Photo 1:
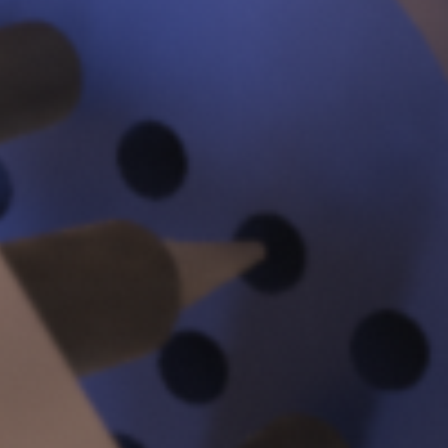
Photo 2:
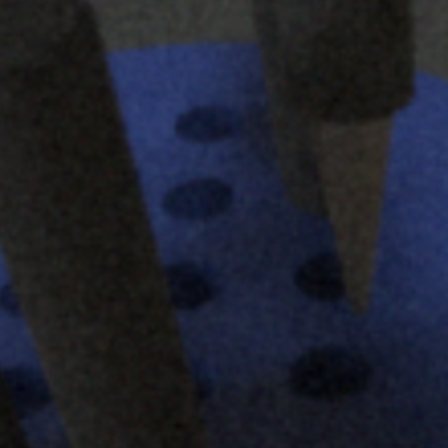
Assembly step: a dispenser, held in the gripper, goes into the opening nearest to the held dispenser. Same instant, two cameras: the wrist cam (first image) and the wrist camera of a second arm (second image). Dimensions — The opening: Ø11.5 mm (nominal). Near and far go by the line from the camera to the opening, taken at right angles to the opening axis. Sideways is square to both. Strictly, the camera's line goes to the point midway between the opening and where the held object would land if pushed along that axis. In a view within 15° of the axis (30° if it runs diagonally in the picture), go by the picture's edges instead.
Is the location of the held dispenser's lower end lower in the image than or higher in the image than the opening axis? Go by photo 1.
Higher

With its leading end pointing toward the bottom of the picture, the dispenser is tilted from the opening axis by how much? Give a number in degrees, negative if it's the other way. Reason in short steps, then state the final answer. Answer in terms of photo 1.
Leading end at (257, 251)
30 mm back along its center line: (127, 288)
If it were straight, that would be at (141, 321)
The difference has a component of 35.5 px toward the top of the picture
At about 8.96 px/mm, that's 35.5 / 8.96 = 4.0 mm
Its back end leans asin(4.0 / 30) = 8° that way, so its leading end points toward the bottom of the picture
Answer: 8

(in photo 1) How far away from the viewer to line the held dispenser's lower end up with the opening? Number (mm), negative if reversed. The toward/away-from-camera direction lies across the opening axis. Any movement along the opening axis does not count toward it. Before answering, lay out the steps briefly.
Photo 1: leading end at (257, 251), opening at (268, 253)
Photo 2: leading end at (360, 310), opening at (330, 373)
Let g be the gap along the axis, d the offset away from photo 1's camera, and s the offset downward in photo 1
s ≈ -1.1 mm
In photo 1 it looks 1.1 mm out along the axis: 0.49 g + 0.87 d = 1.1
In photo 2 it looks 7.6 mm out along the axis: 0.74 g + 0.33 d - 0.58 s = 7.6
Solving: g = 11.8 mm, d = -5.4 mm
Answer: 5.4
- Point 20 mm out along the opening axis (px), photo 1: (201, 296)
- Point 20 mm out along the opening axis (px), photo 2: (311, 259)
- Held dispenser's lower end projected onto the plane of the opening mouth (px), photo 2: (369, 375)
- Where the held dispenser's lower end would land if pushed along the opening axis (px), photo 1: (294, 227)
